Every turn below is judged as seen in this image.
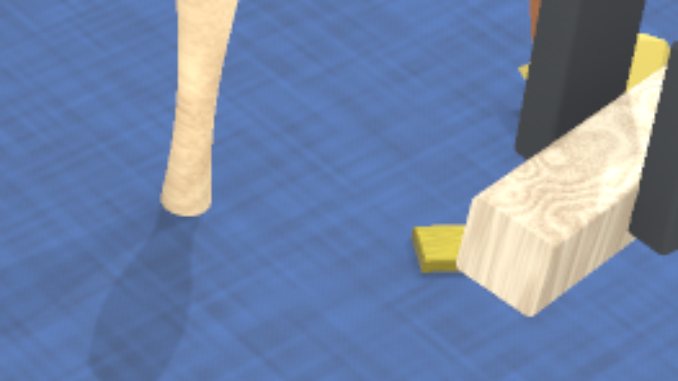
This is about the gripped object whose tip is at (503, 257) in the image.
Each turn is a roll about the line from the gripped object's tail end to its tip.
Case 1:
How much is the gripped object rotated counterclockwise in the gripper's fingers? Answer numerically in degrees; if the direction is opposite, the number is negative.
-6

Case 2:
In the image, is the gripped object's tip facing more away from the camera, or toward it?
toward

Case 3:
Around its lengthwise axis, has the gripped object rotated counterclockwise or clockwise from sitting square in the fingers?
clockwise
